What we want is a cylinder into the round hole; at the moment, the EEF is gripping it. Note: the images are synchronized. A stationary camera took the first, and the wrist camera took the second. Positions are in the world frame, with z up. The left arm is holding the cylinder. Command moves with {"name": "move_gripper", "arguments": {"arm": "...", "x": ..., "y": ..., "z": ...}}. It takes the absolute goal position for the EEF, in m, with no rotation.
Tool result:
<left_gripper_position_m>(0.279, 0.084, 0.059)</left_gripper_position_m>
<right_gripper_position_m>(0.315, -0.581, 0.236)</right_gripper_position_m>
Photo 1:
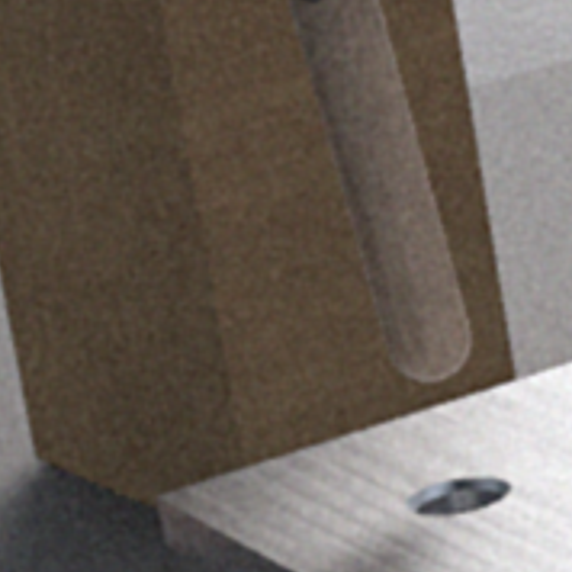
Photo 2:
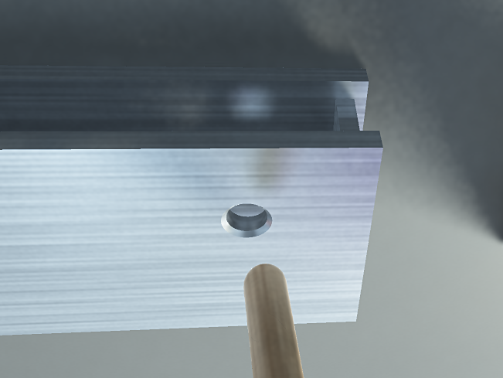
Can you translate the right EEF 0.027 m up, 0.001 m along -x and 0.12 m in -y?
{"name": "move_gripper", "arguments": {"arm": "right", "x": 0.314, "y": -0.701, "z": 0.263}}
